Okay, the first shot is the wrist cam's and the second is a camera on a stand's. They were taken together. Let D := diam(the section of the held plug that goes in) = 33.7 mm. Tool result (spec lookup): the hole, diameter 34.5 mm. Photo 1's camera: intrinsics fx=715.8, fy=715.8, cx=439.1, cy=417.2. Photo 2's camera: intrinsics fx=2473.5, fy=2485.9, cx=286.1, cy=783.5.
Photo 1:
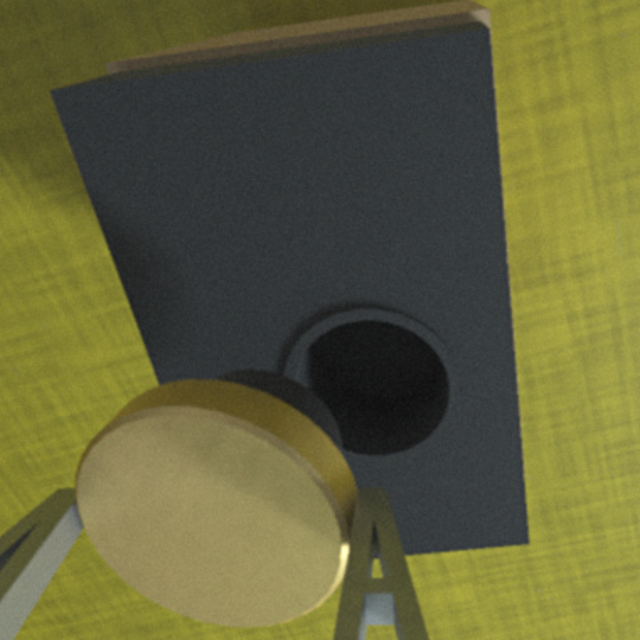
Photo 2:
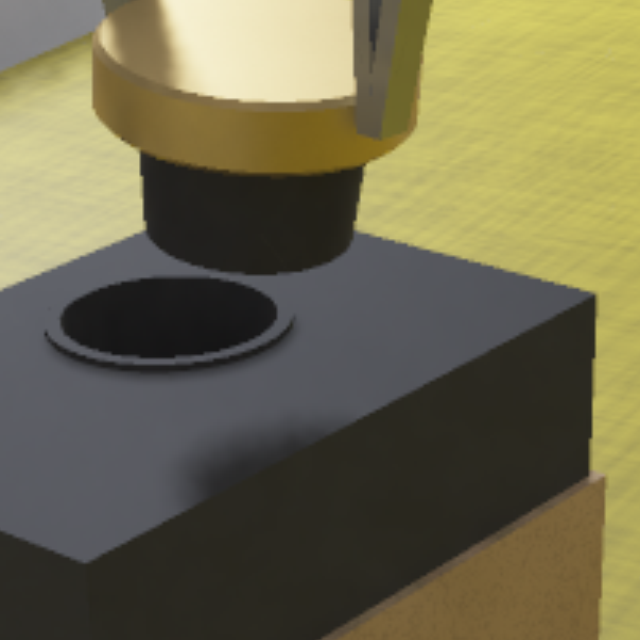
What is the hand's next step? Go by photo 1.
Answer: Tilt the held plug's tail end 7° to the right and 2° nearer to the camera, pivoting on its leading end. Shift the held plug 19.0 mm to the right and 6.2 mm nearer to the camera. Then slide it straight in.
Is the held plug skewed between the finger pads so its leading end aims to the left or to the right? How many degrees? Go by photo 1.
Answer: right, 7°
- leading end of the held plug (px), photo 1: (265, 438)
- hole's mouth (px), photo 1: (372, 391)
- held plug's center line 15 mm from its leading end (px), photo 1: (238, 482)
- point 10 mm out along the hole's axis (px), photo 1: (368, 414)
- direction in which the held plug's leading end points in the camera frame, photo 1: [0.12, -0.52, 0.85]
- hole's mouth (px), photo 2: (168, 315)
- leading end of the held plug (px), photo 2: (248, 228)
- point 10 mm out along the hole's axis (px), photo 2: (165, 254)
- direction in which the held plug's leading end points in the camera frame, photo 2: [-0.06, 0.80, 0.60]
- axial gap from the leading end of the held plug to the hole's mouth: 19.1 mm
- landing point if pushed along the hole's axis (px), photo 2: (253, 349)
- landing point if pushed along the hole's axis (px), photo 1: (283, 392)
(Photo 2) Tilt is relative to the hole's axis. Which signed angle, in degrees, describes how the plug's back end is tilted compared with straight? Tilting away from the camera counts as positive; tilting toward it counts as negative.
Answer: -5°
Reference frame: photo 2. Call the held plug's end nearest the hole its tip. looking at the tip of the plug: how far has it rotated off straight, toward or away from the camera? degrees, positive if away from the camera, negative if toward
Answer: +5°
